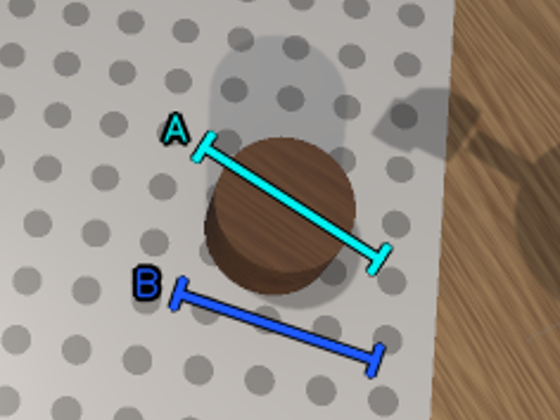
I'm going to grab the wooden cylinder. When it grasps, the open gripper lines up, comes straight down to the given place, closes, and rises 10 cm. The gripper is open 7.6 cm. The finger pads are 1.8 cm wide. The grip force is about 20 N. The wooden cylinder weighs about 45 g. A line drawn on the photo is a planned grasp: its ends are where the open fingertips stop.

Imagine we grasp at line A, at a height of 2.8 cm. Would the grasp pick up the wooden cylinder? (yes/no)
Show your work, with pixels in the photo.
Open fingertips: (203, 147) and (379, 259)
Way in: clear.
The fingers overlap it by 0.8 cm from their tips.
Width at the pads: 5.0 cm
Once gripped, the pads press on it head-on.
Weight: about 45 g
Center of mass: (277, 217), 0.4 cm horizontally from the middle of where it's gripped
The pads can hold that.
Answer: yes
